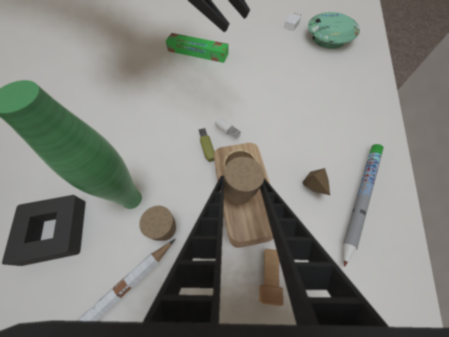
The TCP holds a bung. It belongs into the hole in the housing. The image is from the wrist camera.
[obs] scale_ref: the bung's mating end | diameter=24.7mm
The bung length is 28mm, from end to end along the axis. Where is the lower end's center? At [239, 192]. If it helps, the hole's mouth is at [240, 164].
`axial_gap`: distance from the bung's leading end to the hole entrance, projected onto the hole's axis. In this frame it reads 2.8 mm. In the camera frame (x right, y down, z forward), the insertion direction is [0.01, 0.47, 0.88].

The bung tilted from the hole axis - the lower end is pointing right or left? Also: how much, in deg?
Left, 3°

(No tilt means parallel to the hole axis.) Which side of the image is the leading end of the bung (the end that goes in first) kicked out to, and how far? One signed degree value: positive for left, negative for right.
3°
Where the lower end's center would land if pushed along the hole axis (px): [239, 193]

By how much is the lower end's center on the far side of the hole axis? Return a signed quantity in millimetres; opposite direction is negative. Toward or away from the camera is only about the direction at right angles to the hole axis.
-26.0

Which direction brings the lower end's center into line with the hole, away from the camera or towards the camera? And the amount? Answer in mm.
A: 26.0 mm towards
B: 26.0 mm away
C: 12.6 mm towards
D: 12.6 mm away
B
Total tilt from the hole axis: 6°
